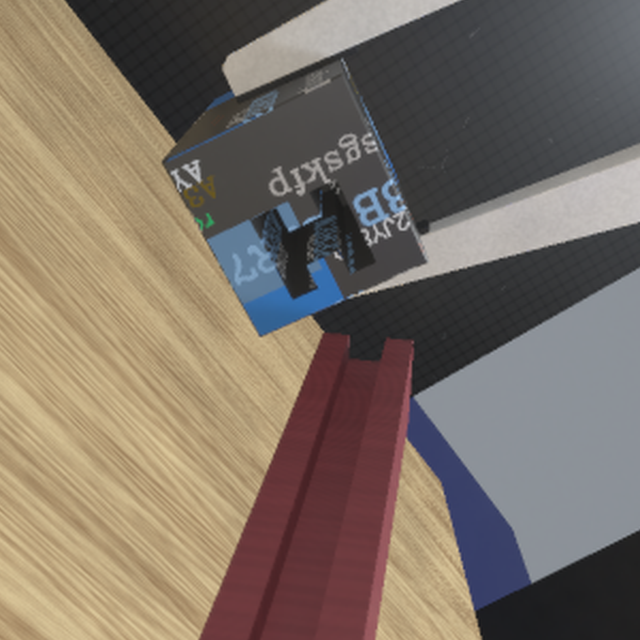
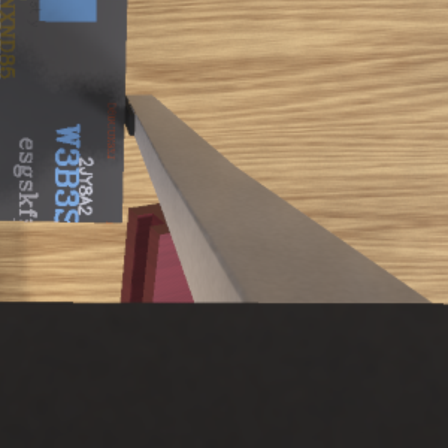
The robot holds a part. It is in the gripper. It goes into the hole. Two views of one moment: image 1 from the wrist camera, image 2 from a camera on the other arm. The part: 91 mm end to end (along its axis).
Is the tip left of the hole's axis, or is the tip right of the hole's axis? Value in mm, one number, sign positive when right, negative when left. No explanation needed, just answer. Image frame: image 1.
6.8
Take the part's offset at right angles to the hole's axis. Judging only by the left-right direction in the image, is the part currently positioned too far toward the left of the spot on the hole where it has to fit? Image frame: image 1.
No
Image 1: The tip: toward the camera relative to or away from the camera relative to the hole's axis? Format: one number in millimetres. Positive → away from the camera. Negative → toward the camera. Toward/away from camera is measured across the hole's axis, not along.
21.9
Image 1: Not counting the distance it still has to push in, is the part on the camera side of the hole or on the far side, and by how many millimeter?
On the far side, 21.9 mm.
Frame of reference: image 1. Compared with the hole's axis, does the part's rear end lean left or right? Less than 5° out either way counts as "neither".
left
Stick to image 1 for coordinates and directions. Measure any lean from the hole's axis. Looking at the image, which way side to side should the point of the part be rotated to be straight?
Left
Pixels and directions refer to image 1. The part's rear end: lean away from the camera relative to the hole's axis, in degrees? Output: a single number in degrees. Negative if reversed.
1
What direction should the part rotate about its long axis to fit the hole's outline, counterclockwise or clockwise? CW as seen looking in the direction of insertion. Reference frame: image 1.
counterclockwise
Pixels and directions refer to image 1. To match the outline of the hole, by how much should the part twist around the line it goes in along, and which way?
Anticlockwise, 26°.
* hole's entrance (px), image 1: (313, 241)
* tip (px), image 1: (366, 376)
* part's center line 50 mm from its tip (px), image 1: (303, 615)
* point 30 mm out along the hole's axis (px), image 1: (312, 319)
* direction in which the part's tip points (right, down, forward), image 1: [0.16, -0.40, 0.90]
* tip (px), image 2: (169, 216)
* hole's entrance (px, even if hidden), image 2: (72, 204)
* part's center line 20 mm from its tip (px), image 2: (161, 290)
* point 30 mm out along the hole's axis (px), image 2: (70, 327)
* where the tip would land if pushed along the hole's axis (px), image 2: (169, 204)
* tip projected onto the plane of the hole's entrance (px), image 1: (365, 368)
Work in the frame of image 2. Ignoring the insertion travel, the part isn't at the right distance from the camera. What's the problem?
It's too far from the camera.
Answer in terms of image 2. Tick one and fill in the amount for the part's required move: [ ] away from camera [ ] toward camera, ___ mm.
Toward camera, 3.3 mm
